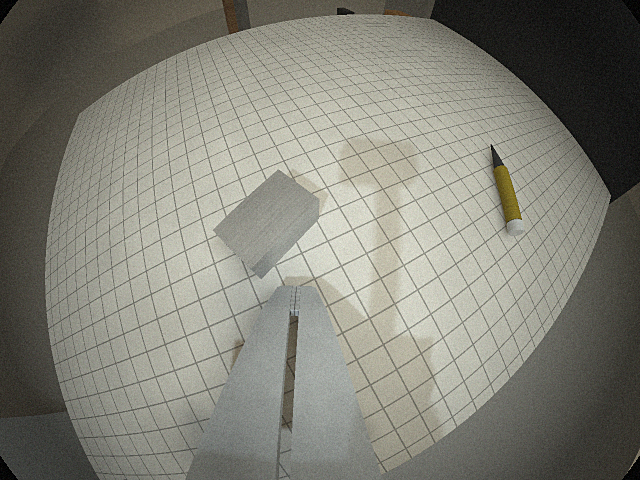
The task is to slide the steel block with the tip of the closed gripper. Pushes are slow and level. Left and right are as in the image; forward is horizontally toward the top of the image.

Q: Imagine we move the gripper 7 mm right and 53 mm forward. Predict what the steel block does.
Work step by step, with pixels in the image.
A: The push goes from [296, 288] to [311, 203].
In the image, it goes mostly up.
The center of mass is at [268, 223].
The push's line passes right of the center of mass.
Pushing up, right of the center of mass, turns it counterclockwise.
Answer: It slides, and turns counterclockwise by about 20° (seen from above).
